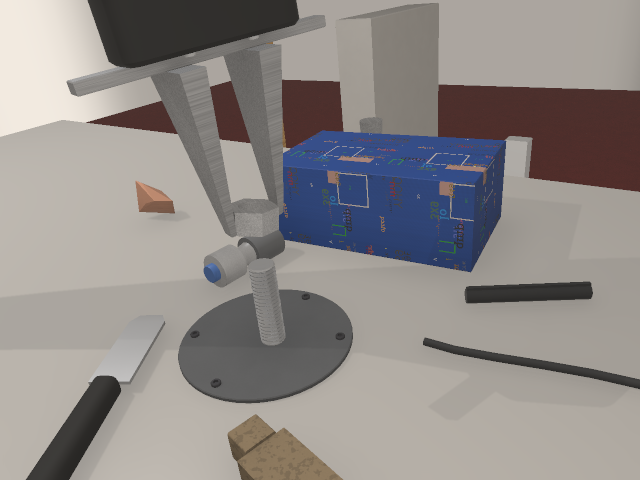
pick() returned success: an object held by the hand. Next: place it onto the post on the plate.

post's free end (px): [261, 264]
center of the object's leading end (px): [253, 228]
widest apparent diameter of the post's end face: 25 px
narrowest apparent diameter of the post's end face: 12 px
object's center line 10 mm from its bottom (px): [252, 211]
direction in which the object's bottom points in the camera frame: [-0.02, 0.93, 0.38]
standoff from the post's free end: 22.4 mm
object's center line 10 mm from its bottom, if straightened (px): [250, 212]
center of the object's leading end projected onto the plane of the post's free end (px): [259, 262]
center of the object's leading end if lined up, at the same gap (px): [255, 229]
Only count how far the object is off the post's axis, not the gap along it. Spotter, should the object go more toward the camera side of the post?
Yes
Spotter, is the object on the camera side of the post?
No
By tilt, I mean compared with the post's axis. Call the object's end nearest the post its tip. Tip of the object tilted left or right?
Left
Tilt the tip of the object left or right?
Right
